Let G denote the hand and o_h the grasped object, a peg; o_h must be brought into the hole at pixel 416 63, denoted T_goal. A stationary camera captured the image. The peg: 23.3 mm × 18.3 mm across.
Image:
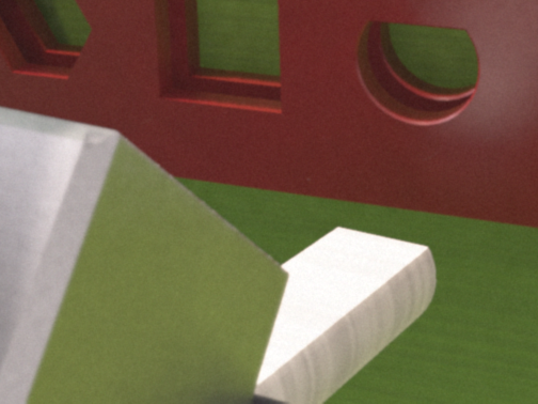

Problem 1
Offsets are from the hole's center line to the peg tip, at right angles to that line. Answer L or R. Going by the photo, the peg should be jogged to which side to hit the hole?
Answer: L

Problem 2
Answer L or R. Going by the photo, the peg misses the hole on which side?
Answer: R

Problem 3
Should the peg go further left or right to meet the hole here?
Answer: left

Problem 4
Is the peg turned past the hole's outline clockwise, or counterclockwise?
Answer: clockwise

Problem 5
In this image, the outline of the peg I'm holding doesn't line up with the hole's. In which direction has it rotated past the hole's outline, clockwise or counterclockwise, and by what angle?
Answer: Clockwise, 2°.

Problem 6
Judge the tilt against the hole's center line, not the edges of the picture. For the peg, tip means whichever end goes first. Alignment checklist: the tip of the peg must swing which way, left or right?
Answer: left

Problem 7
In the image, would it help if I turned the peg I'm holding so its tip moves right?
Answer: No

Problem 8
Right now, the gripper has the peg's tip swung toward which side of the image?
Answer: Right

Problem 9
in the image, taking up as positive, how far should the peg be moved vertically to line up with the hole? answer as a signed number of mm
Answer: +30.6 mm

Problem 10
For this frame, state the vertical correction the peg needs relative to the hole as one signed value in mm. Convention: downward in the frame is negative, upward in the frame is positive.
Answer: +30.6 mm

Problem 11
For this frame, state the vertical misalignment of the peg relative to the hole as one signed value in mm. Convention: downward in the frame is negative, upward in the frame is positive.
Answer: -30.6 mm

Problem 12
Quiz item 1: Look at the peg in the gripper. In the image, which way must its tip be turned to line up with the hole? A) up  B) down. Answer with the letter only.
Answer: A
